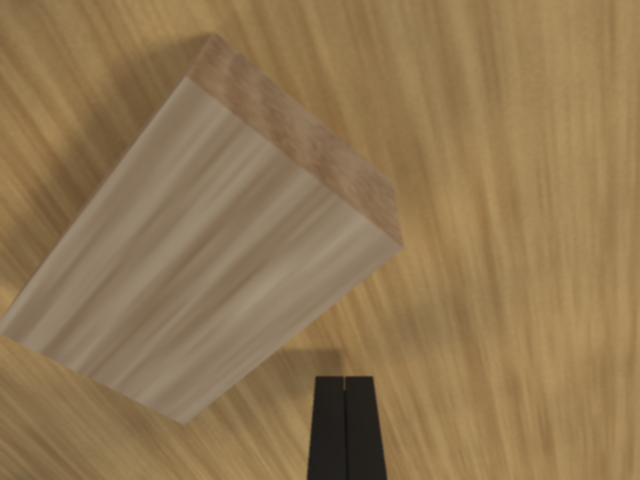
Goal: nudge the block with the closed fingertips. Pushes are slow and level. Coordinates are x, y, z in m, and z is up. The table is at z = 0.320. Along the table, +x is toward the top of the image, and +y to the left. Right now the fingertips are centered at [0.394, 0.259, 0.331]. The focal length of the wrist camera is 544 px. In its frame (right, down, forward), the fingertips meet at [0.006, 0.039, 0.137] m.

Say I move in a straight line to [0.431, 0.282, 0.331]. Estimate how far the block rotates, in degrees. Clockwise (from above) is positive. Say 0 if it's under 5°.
0
